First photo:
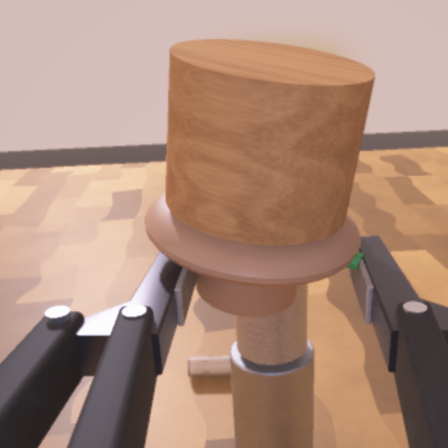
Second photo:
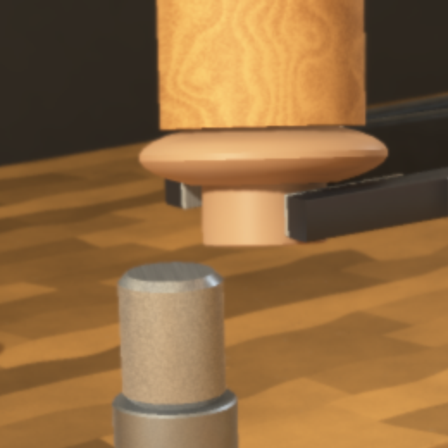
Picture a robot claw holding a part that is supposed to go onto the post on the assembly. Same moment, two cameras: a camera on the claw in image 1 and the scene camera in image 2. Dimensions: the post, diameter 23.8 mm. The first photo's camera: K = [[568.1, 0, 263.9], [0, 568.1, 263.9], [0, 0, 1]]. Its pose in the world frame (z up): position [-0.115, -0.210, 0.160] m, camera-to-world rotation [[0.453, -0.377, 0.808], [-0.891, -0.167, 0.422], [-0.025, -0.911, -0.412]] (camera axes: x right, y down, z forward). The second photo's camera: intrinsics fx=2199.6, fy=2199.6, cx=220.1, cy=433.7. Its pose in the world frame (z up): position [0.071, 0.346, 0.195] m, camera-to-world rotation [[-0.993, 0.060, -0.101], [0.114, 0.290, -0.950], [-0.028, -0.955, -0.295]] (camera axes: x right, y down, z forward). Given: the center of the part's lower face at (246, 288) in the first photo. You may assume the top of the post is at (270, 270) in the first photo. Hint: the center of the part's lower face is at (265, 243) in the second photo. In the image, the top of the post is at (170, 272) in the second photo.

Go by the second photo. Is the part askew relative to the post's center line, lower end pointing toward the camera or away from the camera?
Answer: Toward
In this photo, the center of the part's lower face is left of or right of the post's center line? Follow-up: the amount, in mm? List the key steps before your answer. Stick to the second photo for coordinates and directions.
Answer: Lower end at (265, 243), post at (170, 272)
Gap along the axis ≈ 4.6 mm
Pushed straight on, it lands at (265, 263)
Its miss has a component of 95.7 px right
Scale that way ≈ 4.41 px/mm
Offset = 95.7 / 4.41 = 21.7 mm
Answer: Right, 21.7 mm
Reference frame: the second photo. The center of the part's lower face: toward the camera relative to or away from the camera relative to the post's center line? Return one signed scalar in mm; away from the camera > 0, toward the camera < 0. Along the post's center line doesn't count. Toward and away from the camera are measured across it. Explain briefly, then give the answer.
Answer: The second photo: lower end at (265, 243), post at (170, 272)
The first photo: lower end at (246, 288), post at (270, 270)
Let g be the gap along the axis, d the offset away from the second photo's camera, and s the offset to the right in the second photo
s ≈ 21.7 mm
In the second photo it looks 5.8 mm out along the axis: 0.97 g + 0.22 d = 5.8
In the first photo it looks -6.7 mm across the axis (right is positive): 0.84 d - 0.55 s = -6.7
Solving: g = 4.6 mm, d = 6.2 mm
Answer: +6.2
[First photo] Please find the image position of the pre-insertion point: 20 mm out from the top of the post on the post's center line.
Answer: (268, 210)
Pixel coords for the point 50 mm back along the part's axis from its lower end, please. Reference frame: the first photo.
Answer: (267, 109)
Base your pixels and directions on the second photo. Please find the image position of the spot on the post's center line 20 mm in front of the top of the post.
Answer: (167, 184)
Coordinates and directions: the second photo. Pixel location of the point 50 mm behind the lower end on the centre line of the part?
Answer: (260, 19)
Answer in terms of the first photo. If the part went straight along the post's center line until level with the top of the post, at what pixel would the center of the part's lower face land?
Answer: (247, 302)
